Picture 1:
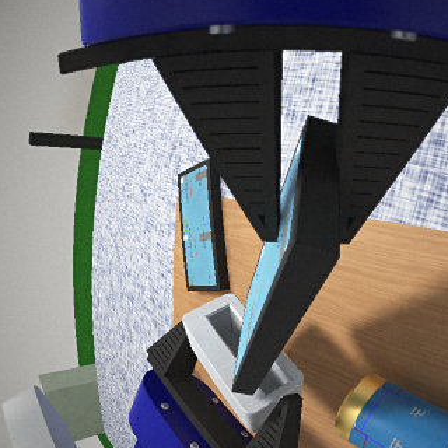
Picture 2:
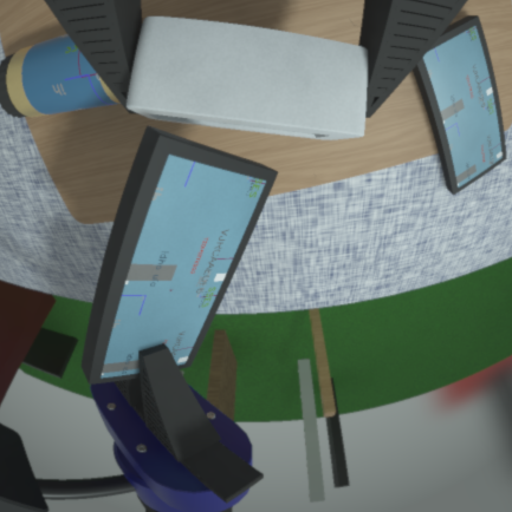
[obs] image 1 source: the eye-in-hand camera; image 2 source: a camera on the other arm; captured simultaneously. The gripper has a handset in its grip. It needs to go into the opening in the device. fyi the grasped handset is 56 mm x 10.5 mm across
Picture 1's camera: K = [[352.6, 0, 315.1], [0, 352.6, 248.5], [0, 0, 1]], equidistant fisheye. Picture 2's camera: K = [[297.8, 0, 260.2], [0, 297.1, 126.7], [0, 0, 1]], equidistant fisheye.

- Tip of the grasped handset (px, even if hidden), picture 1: (249, 343)
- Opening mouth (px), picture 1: (245, 346)
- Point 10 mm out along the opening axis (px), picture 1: (244, 336)
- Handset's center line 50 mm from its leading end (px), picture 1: (268, 294)
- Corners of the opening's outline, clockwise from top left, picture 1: (207, 316), (229, 305), (290, 379), (266, 394)
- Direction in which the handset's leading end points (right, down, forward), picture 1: [-0.31, 0.61, 0.73]
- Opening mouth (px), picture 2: (238, 126)
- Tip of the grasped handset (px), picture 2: (221, 151)
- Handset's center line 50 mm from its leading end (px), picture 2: (174, 269)
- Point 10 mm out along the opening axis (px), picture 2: (235, 154)
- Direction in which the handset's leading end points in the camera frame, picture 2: [0.38, -0.92, 0.04]
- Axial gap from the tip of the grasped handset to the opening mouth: 10 mm
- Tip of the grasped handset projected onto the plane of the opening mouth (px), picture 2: (224, 125)
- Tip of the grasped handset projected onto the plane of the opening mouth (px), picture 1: (250, 352)
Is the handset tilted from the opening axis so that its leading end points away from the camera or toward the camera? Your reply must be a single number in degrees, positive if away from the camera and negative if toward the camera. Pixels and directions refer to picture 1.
+12
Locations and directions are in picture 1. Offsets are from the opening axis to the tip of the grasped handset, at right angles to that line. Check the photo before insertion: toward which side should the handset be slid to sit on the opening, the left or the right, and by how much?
The left, 2 mm
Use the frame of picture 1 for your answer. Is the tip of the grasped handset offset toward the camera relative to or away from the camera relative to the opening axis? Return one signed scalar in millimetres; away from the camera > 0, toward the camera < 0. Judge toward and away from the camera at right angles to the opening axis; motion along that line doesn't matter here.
-5
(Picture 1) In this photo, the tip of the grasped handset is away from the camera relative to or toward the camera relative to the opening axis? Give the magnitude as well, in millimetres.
Toward, 5 mm
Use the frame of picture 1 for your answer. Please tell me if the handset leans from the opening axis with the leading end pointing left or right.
Left
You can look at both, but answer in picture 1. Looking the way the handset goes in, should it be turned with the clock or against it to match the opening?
Against it
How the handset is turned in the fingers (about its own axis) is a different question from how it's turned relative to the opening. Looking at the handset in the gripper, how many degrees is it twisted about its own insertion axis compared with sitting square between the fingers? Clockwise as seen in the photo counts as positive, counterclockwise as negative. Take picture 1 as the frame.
2°
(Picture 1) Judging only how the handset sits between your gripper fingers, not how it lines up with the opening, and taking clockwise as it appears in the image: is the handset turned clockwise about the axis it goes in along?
Yes
